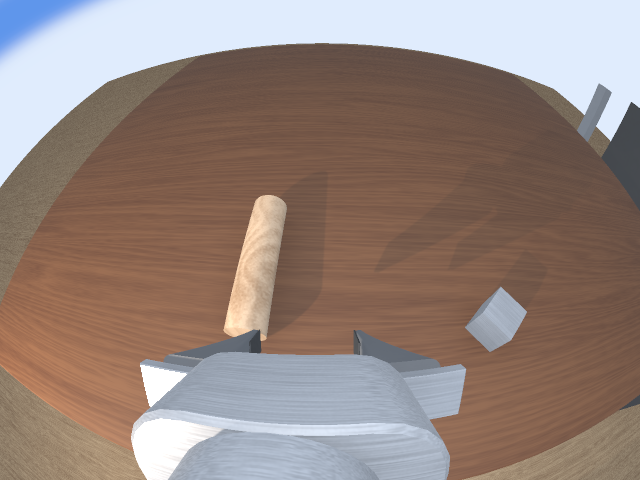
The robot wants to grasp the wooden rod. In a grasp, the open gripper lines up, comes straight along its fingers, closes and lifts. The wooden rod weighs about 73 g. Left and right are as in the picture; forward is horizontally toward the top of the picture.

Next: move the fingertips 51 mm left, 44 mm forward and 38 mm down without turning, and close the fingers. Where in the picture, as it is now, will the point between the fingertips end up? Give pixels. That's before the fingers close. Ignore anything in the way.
(248, 301)

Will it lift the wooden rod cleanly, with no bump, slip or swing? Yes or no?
Yes

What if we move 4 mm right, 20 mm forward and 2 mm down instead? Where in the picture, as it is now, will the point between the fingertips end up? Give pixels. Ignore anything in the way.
(313, 312)

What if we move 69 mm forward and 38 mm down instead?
(310, 274)

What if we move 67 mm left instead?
(203, 336)

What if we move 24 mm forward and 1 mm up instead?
(307, 306)

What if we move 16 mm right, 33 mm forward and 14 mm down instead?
(331, 302)

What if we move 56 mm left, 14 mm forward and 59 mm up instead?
(185, 272)

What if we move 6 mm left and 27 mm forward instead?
(298, 301)

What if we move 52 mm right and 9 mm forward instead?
(389, 326)
